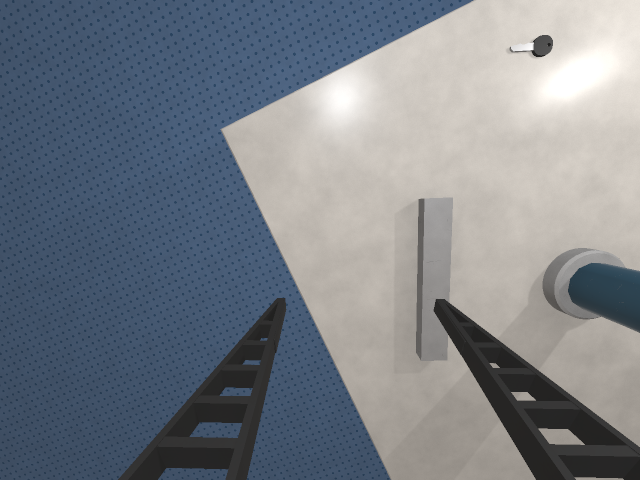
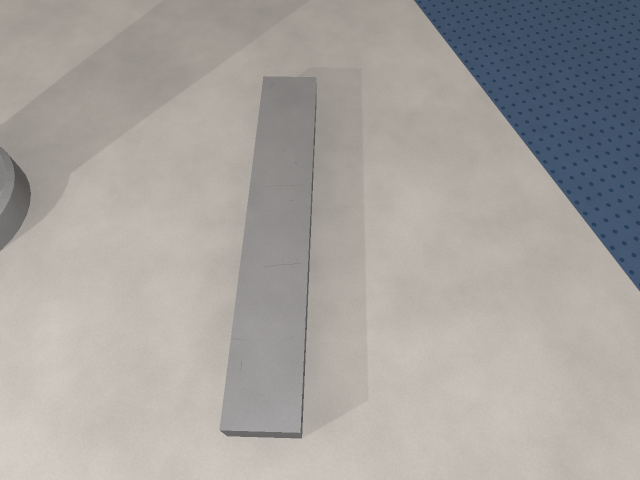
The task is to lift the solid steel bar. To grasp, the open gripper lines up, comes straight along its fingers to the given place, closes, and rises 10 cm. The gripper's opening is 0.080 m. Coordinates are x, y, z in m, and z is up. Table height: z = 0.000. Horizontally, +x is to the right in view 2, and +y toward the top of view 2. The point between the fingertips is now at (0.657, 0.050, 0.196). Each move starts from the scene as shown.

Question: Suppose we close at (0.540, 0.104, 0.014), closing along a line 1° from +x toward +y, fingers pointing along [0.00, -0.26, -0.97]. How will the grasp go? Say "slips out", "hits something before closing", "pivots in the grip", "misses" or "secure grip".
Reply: secure grip

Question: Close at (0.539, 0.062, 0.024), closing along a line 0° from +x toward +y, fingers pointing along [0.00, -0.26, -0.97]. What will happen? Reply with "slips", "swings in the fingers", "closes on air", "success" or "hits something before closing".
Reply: closes on air

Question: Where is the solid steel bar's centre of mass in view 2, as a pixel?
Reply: (279, 226)

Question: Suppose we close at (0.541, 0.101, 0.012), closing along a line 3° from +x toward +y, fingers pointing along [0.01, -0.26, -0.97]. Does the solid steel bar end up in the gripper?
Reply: Yes

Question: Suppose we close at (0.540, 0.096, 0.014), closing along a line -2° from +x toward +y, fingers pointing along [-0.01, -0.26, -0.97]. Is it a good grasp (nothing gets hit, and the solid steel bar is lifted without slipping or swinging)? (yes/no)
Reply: yes

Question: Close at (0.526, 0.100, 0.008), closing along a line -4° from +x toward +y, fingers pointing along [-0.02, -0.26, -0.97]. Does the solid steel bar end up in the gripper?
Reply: Yes.

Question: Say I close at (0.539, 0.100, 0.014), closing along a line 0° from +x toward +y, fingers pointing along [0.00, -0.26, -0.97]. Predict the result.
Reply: It's held firmly, and lifts cleanly.

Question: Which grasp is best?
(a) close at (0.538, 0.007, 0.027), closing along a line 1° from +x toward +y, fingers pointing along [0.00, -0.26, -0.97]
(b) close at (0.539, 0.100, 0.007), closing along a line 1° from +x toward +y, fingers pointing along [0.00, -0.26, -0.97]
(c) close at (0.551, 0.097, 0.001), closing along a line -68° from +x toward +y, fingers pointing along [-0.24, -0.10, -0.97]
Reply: (b)

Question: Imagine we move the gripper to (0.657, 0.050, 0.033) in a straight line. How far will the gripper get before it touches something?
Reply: All the way
